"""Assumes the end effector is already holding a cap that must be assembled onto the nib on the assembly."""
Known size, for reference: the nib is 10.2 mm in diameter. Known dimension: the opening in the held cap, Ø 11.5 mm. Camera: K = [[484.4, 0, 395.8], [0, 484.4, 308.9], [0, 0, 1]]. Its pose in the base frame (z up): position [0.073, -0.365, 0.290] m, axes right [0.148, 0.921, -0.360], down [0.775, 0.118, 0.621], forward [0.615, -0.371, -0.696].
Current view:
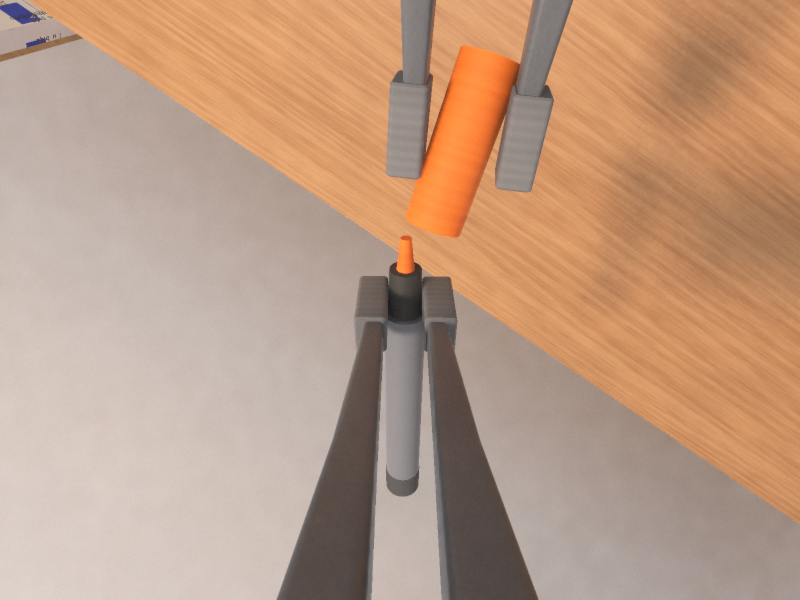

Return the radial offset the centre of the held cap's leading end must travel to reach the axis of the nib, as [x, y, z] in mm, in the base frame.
[-0.7, -7.7, -2.0]
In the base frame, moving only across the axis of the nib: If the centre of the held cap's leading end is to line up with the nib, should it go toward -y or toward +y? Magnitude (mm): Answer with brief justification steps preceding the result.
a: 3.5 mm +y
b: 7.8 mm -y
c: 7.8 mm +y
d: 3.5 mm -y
Move to the right ≈ -6.8 mm, along [0.15, 0.94, -0.31]
Move further from the camera ≈ 4.4 mm, along [0.06, -0.32, -0.94]
y: -6.8 × 0.94 + 4.4 × -0.32 = -7.8 mm
Answer: b
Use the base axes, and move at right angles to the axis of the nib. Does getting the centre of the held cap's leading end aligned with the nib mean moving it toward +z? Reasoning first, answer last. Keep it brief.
Move to the right ≈ -6.8 mm, along [0.15, 0.94, -0.31]
Move further from the camera ≈ 4.4 mm, along [0.06, -0.32, -0.94]
z: -6.8 × -0.31 + 4.4 × -0.94 = -2.0 mm
Answer: No
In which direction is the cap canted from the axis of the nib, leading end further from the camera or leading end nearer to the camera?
Nearer
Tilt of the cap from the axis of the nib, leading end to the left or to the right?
Left
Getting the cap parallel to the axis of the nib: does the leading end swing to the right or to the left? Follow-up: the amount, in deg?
Right, 17°
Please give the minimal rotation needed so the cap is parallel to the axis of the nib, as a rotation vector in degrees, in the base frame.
[1, 18, 12]
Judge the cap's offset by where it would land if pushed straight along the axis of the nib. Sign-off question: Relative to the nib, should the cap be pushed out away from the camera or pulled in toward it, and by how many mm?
Out away from the camera, 4.4 mm
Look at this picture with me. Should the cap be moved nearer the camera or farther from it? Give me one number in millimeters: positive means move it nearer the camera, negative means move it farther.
-4.4 mm
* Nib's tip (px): [406, 237]
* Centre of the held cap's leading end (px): [432, 226]
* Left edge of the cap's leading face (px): [404, 217]
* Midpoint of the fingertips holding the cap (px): [458, 175]
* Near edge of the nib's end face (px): [405, 240]
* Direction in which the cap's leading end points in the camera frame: [-0.30, 0.88, 0.37]
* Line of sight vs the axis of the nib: 63°
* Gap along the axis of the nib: 5.5 mm
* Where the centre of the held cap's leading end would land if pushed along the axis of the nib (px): [431, 246]
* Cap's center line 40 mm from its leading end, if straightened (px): [441, 49]
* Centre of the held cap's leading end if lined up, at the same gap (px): [406, 218]
